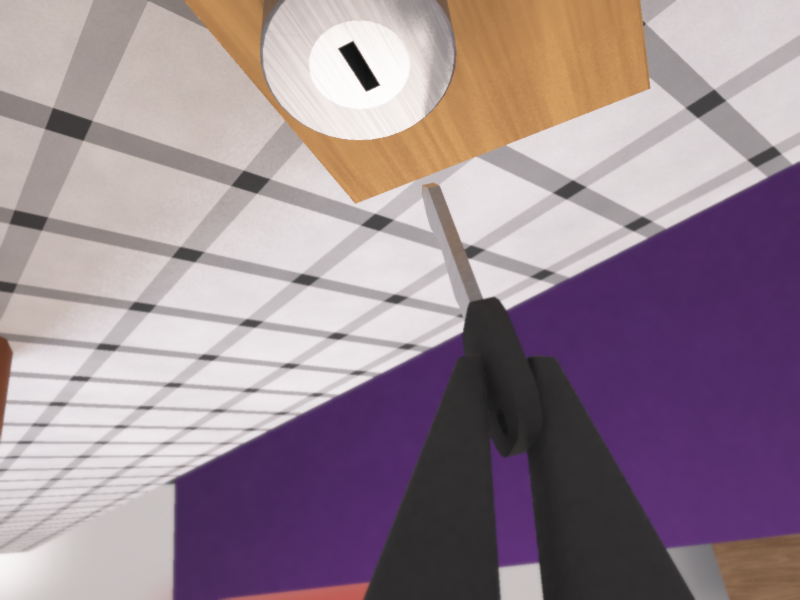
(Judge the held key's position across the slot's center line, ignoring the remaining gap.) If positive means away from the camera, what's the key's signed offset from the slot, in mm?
+22.6 mm
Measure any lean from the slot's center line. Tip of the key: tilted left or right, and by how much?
Left by 10°
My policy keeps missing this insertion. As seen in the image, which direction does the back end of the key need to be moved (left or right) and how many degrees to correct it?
Left, 10 degrees
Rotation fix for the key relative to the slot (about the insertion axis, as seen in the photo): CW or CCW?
CCW
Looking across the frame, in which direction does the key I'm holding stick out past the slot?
To the right.
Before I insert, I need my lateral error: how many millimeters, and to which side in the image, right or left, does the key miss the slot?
8.1 mm, right
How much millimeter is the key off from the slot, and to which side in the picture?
8.1 mm to the right
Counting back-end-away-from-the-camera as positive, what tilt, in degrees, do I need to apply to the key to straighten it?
-3 degrees
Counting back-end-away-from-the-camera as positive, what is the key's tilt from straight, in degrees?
3 degrees
